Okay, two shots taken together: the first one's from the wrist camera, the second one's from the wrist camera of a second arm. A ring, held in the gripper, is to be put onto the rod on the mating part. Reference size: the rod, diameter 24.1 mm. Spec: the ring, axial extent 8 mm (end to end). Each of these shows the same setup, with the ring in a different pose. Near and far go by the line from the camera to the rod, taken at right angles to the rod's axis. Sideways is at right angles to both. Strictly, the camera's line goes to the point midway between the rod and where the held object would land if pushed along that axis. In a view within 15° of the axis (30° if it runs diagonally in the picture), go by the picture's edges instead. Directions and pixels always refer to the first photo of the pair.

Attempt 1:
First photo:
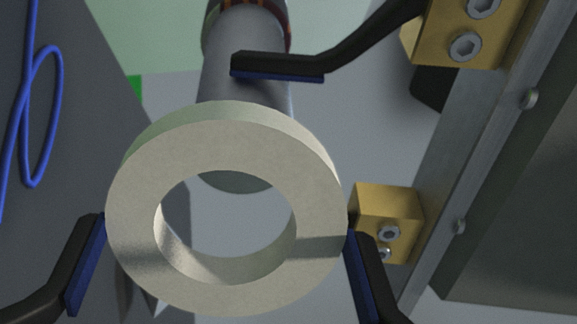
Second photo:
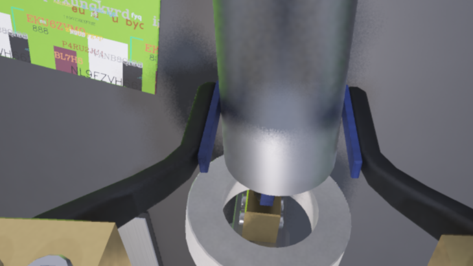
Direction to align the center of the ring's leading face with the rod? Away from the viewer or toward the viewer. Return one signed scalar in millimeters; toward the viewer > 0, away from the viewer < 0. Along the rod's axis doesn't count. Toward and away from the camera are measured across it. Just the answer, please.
-2
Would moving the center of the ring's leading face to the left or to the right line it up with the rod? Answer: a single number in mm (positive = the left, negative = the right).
-3
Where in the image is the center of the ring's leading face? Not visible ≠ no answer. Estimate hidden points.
(225, 206)
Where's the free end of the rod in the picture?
(241, 152)
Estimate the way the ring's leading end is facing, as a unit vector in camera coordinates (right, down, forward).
[0.06, -0.57, 0.82]

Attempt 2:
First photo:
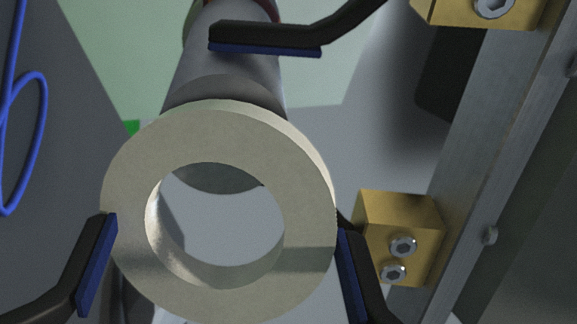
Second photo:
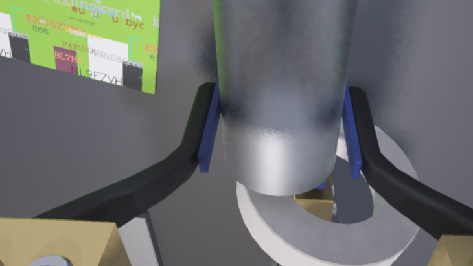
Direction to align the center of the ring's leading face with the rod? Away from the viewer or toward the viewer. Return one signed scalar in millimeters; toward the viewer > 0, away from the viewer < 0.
12
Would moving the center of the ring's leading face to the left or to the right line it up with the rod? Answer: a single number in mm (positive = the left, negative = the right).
1
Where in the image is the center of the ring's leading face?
(221, 210)
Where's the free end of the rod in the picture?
(222, 139)
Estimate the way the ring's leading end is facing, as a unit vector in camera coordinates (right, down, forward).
[0.21, -0.43, 0.88]

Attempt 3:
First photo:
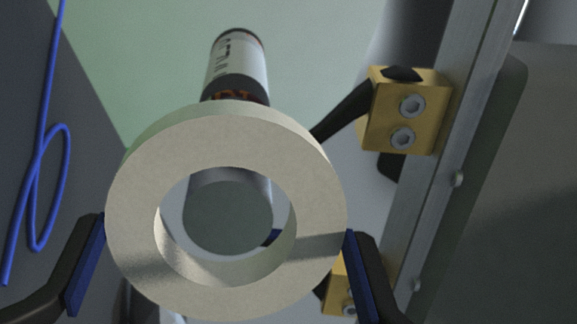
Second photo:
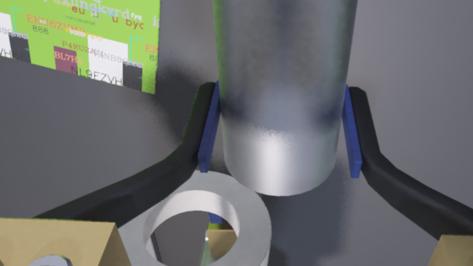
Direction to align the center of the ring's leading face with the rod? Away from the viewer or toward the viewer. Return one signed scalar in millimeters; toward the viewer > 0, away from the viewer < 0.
-22
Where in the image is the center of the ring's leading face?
(224, 208)
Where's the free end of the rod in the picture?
(227, 220)
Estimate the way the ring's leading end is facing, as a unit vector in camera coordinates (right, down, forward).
[0.01, -0.51, 0.86]

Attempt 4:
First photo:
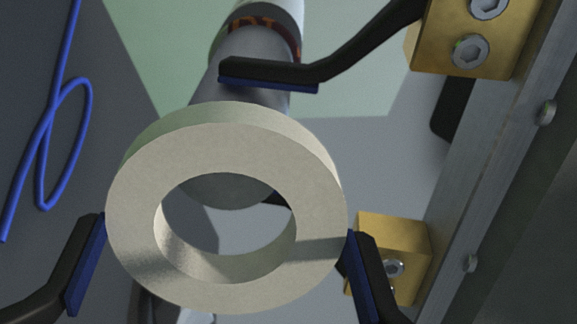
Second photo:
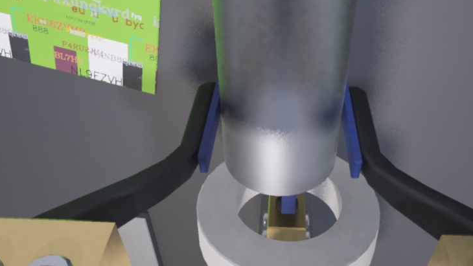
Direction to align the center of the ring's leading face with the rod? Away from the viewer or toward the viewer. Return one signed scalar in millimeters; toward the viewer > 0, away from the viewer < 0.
2
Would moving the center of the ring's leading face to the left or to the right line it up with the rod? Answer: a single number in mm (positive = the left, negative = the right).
3
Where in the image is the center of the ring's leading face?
(226, 205)
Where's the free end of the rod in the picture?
(224, 162)
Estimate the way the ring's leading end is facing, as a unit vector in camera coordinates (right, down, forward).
[0.07, -0.60, 0.80]

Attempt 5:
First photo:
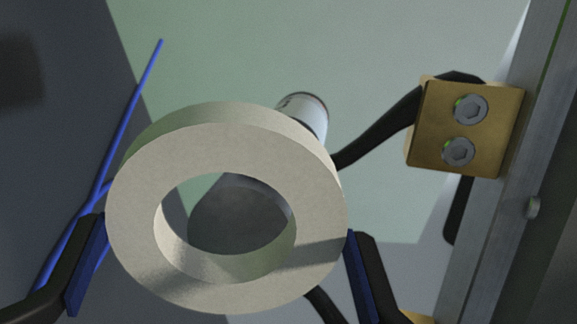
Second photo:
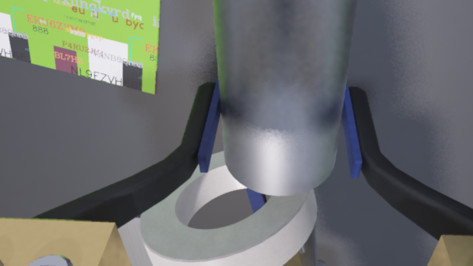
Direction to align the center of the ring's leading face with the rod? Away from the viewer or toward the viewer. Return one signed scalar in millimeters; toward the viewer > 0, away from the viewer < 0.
-12
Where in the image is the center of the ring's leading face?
(226, 205)
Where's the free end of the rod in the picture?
(237, 237)
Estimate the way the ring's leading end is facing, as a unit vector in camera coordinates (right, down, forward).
[0.07, -0.60, 0.80]
